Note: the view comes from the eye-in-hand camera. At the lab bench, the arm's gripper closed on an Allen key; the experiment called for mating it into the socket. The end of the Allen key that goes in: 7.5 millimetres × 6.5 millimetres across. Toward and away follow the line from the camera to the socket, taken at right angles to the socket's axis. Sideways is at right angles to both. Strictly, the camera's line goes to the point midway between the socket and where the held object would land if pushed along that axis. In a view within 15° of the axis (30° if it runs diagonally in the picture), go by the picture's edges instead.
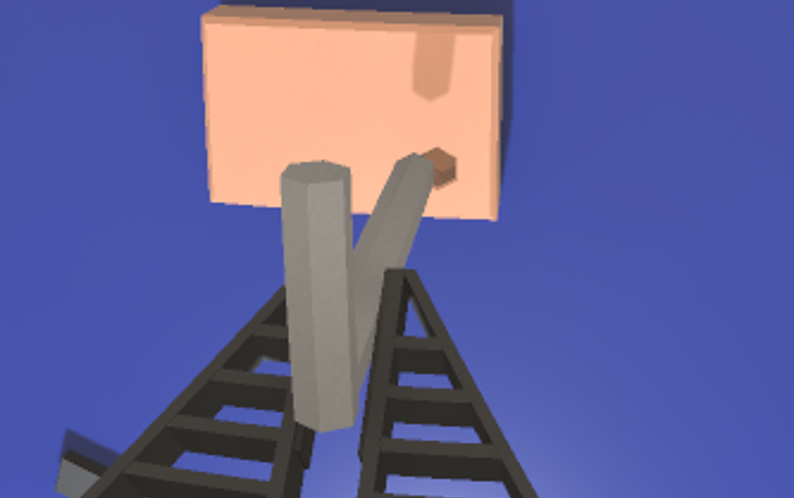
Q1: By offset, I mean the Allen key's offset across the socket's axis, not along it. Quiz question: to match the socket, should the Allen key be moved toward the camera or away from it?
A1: Away from it

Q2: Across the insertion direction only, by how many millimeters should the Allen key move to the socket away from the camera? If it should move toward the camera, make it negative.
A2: +1 mm

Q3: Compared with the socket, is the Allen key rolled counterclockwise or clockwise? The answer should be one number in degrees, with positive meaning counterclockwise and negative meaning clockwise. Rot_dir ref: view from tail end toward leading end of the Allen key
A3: 0

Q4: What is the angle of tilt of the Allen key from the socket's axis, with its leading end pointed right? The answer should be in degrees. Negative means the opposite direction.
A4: 0

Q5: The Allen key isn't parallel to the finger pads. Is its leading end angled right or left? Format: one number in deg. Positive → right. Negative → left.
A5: 0
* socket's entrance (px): (436, 168)
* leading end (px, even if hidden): (415, 171)
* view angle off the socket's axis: 20°
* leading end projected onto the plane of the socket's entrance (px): (422, 155)
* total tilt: 0°
